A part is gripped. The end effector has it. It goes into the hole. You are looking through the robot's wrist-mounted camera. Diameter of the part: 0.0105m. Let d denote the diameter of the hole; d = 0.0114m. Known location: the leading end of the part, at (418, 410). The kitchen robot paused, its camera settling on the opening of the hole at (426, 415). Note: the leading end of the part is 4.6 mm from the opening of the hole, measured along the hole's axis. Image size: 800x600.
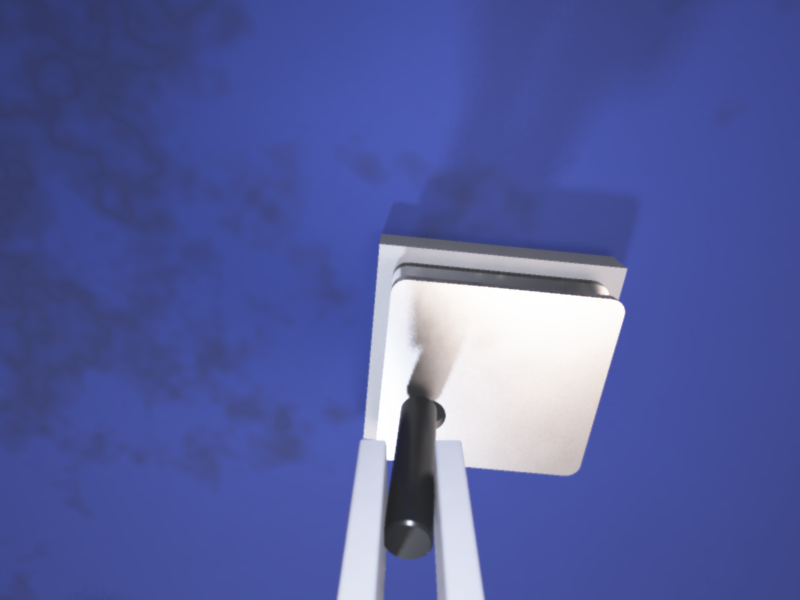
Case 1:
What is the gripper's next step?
Tilt the part's rear end 3.6° right, pivoting on its leading end. Shift the part 2.4 mm right and 5.2 mm farther from the camera. Then slide it straight in.

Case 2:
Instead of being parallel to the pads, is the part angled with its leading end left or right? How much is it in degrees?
3.6° right
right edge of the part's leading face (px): (434, 410)
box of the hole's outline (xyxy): [407, 399, 445, 431]
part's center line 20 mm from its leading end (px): (414, 456)
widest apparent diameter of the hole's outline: 38 px
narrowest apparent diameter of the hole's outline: 32 px
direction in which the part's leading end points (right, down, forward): [0.08, -0.37, 0.92]
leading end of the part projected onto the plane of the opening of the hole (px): (418, 401)
